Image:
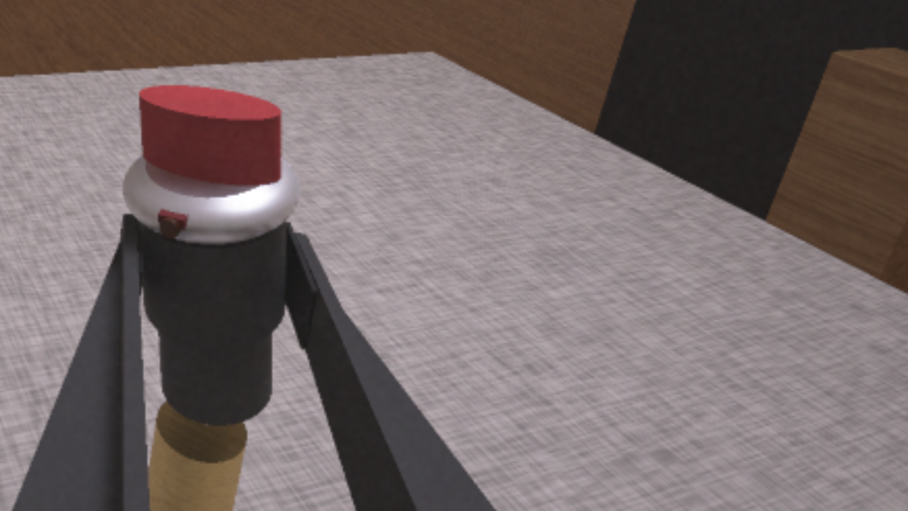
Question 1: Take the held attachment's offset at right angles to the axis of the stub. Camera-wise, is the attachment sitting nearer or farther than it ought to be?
farther

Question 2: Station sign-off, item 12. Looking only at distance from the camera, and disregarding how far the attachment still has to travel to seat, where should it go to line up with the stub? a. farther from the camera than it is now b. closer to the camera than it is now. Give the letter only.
b

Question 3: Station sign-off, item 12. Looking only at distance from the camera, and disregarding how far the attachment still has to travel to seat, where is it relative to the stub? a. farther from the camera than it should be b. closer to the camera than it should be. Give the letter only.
a

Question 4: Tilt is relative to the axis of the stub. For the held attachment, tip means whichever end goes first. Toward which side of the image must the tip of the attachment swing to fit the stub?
Left

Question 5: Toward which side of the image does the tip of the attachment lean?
Right

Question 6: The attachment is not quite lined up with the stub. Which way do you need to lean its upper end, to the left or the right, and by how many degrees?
To the right, 9°

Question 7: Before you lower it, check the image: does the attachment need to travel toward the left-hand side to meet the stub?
Yes

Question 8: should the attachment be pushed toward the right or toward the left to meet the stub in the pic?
toward the left
